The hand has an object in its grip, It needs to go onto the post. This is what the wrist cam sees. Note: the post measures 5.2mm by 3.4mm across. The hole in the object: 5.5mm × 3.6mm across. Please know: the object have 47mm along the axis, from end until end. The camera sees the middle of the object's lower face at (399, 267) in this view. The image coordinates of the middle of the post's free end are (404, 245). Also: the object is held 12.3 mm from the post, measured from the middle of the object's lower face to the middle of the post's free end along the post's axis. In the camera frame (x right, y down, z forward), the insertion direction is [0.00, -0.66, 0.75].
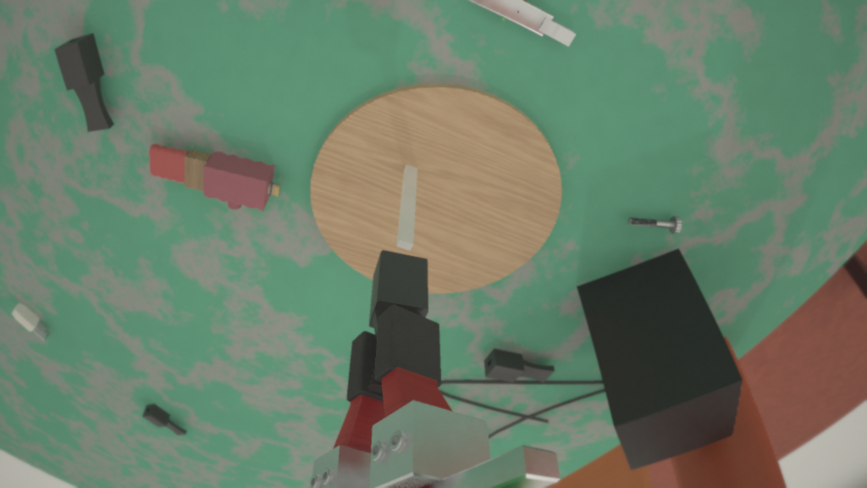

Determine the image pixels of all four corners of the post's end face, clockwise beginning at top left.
(399, 239), (413, 244), (410, 250), (396, 246)
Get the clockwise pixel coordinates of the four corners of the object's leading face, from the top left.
(381, 248), (428, 258), (417, 285), (372, 276)
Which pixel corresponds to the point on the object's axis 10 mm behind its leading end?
(399, 290)
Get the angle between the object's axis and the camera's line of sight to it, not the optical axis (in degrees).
47
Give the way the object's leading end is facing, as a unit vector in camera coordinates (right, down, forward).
[-0.02, -0.70, 0.71]
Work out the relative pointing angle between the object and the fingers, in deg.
0
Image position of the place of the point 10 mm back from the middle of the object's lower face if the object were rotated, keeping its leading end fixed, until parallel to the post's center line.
(398, 288)
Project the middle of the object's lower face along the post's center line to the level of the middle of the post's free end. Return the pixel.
(401, 244)
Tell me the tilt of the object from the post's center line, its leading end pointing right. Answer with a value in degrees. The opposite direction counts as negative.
-1
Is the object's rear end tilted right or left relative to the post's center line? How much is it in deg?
1 degree right
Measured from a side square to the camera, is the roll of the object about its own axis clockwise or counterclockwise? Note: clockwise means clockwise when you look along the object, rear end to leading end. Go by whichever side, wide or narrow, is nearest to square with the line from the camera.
Clockwise
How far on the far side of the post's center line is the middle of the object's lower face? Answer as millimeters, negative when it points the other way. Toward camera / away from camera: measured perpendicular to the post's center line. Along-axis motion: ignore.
0
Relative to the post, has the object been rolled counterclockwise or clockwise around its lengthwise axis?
Counterclockwise
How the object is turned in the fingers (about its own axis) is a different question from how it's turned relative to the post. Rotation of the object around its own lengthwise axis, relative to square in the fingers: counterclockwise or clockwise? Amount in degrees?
19 degrees counterclockwise
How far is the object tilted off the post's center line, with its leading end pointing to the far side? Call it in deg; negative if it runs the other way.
-3
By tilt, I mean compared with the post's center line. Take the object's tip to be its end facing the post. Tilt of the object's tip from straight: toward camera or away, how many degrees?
Toward, 3°
